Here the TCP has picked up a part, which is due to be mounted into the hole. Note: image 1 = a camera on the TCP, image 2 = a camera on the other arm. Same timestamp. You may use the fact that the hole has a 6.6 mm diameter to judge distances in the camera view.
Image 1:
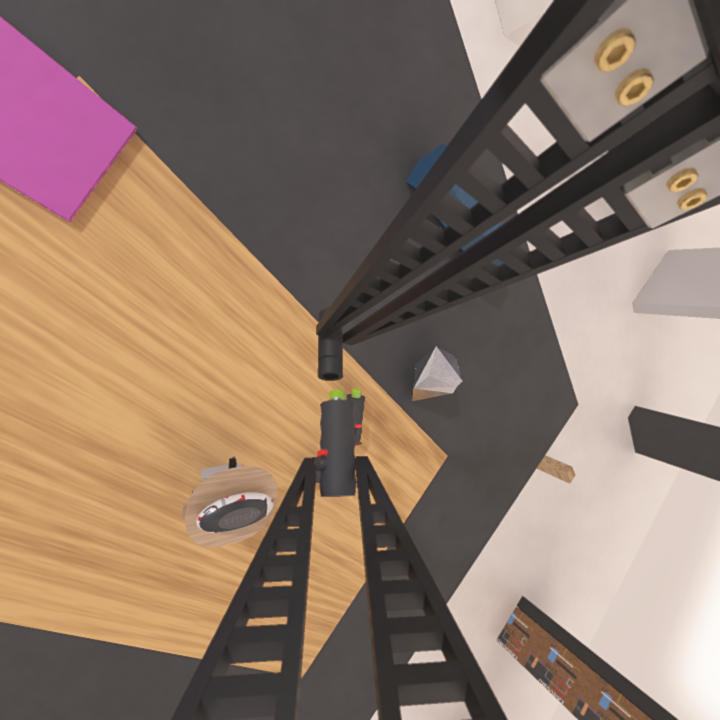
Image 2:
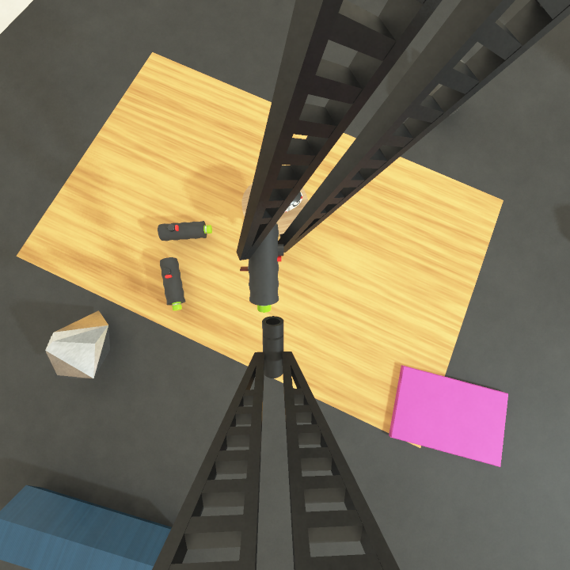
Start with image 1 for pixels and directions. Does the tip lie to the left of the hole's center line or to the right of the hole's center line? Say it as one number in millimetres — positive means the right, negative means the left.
2.5
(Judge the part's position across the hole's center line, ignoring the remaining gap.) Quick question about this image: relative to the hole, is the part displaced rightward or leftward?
It's displaced rightward.
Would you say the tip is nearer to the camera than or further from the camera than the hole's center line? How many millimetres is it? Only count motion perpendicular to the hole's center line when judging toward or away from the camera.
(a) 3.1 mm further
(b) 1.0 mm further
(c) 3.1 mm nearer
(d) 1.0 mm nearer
a
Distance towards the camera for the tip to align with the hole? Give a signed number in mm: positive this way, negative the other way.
3.1
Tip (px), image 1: (337, 392)
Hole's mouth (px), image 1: (330, 376)
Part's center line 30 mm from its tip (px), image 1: (337, 471)
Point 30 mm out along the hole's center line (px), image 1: (330, 455)
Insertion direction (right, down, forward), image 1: [-0.03, -0.92, 0.40]
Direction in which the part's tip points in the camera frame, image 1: [-0.03, -0.92, 0.40]
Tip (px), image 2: (264, 309)
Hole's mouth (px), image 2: (273, 321)
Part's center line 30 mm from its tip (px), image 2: (262, 243)
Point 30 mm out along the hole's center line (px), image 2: (272, 257)
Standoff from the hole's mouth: 5.3 mm
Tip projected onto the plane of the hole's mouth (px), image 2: (264, 319)
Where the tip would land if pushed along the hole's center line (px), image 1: (337, 379)
